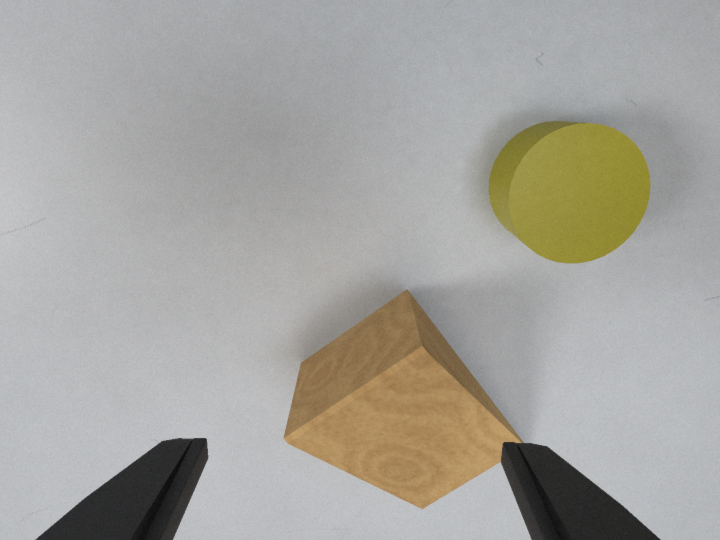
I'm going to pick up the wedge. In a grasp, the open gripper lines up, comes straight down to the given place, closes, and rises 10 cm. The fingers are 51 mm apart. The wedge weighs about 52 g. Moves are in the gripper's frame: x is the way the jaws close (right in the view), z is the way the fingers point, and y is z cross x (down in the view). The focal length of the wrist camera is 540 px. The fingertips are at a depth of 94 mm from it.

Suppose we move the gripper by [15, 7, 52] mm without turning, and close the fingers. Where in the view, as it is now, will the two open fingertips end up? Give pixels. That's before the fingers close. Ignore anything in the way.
[317, 352] and [506, 355]

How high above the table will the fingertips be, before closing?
40 mm

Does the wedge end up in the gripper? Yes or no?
No

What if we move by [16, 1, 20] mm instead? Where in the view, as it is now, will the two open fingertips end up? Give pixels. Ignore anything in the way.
[309, 393] and [551, 397]

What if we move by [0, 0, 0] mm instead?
[207, 447] and [500, 451]
